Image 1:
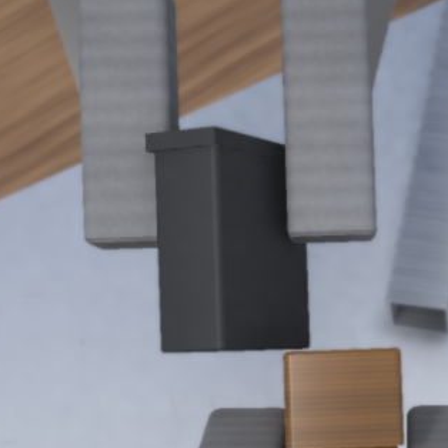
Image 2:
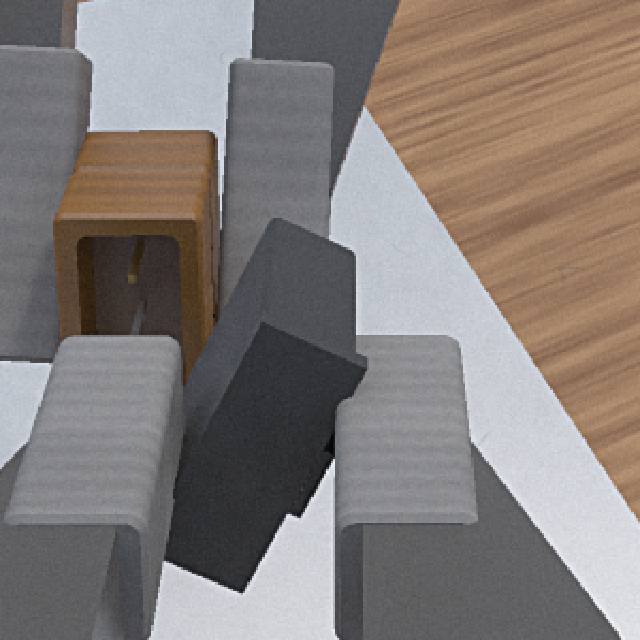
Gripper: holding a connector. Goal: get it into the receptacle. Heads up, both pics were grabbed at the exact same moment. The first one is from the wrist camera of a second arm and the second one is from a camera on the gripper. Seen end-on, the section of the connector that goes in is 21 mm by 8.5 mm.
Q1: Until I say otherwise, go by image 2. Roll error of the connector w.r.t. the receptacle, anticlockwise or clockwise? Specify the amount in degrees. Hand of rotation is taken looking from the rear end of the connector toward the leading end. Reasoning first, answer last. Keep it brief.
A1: Across its leading end, its midline runs from x=222, y=310 to x=307, y=348
Matched to the receptacle, that would run from x=218, y=329 to x=312, y=329
So it's rolled about 27° clockwise
Answer: 27° clockwise

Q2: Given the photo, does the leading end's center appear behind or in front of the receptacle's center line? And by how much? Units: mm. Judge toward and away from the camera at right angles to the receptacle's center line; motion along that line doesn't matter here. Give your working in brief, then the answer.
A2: Image 2: leading end at x=265, y=329, receptacle at x=132, y=346
Image 1: leading end at x=239, y=351, receptacle at x=341, y=349
Let g be the gap along the axis, d the offset away from image 2's camera, and s the offset to the right in image 2
s ≈ 11.5 mm
In image 2 it looks -4.2 mm out along the axis: 0.44 g + 0.9 d - 0.06 s = -4.2
In image 1 it looks 0.3 mm out along the axis: 1.0 g = 0.3
Solving: g = 0.3 mm, d = -4.0 mm
Answer: 4.0 mm in front

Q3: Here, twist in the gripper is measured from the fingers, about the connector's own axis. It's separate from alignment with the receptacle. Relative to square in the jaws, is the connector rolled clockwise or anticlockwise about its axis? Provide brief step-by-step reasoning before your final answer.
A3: Across its leading end, its midline runs from x=222, y=310 to x=307, y=348
Square in the fingers, that would run from x=218, y=329 to x=312, y=329
So it's rolled about 27° clockwise
Answer: clockwise

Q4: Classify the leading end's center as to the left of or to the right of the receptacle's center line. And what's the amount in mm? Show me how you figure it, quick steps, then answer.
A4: Leading end at x=265, y=329, receptacle at x=132, y=346
Gap along the axis ≈ 0.3 mm
Pushed straight in, it lands at x=265, y=328
Its miss has a component of 127.9 px to the right
Scale that way ≈ 11.1 px/mm
Offset = 127.9 / 11.1 = 11.5 mm
Answer: 11.5 mm right
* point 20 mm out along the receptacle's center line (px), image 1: x=335, y=183
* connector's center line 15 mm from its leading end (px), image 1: x=235, y=224
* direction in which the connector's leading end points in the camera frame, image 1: [0.04, 1.00, -0.03]
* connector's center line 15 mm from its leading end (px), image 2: x=257, y=405
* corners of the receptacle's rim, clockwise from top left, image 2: x=75, y=235, x=179, y=235, x=187, y=452, x=88, y=452
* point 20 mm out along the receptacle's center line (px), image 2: x=107, y=452
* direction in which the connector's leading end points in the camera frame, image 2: [0.00, -0.36, 0.93]
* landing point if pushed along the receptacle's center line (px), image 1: x=239, y=353
